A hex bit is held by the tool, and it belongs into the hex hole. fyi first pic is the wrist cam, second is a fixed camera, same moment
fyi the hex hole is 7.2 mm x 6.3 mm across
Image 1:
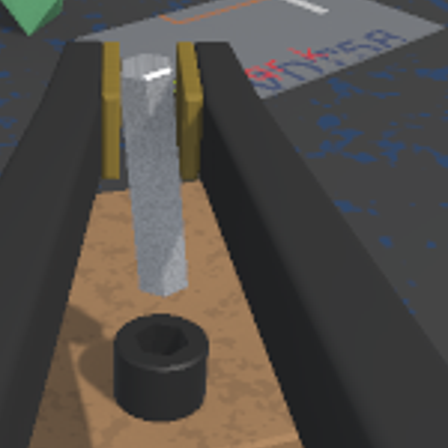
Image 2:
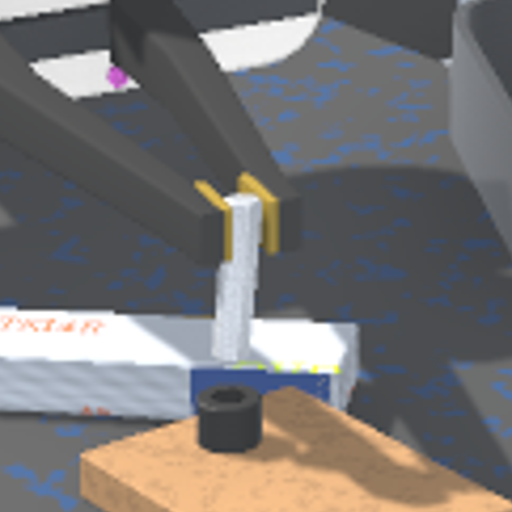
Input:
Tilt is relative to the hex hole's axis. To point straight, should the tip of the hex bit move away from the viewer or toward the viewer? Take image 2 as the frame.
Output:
away
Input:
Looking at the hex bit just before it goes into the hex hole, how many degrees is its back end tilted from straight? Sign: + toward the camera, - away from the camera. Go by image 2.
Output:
-3°
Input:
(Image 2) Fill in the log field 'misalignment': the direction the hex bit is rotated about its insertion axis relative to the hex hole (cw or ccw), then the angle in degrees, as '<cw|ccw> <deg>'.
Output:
cw 15
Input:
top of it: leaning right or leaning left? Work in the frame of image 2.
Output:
right
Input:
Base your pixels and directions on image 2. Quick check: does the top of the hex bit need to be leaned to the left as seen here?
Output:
Yes.
